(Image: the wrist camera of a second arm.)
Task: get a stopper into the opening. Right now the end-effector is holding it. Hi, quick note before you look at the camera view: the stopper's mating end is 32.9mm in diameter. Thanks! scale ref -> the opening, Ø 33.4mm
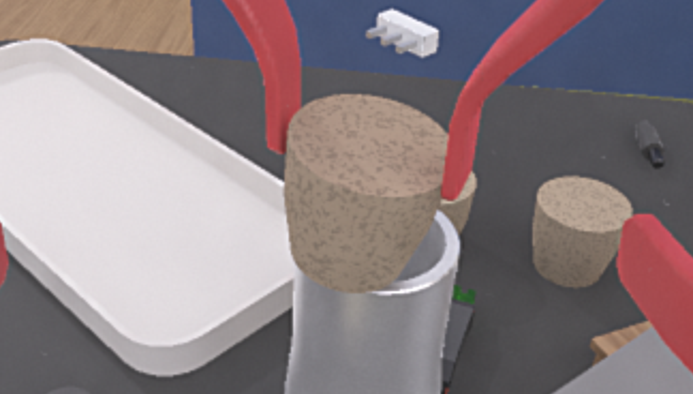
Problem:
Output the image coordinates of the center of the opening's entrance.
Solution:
[377, 236]

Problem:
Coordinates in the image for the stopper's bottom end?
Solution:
[346, 251]

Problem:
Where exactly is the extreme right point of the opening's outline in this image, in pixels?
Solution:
[446, 242]

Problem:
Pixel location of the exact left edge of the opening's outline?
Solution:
[308, 230]

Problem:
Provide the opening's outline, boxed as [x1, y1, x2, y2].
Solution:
[308, 195, 446, 282]

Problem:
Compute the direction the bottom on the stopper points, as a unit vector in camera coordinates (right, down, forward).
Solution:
[-0.14, 0.75, 0.64]

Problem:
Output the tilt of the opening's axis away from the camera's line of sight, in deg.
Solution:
51°

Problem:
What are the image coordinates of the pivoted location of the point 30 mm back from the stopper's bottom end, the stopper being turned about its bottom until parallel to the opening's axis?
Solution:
[354, 139]

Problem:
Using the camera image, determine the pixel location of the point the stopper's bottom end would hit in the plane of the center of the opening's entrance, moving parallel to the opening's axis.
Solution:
[345, 266]

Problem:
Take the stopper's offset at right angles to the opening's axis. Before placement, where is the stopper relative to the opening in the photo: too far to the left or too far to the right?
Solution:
It's too far to the left.

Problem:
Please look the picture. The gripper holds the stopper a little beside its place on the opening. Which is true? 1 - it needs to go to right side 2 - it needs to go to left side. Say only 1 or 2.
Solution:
1

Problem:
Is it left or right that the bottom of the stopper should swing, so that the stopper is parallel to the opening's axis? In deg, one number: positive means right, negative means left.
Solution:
7

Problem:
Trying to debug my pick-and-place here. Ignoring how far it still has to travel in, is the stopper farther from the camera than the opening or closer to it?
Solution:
Closer

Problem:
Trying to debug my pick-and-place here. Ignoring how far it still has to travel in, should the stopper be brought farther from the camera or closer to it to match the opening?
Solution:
Farther
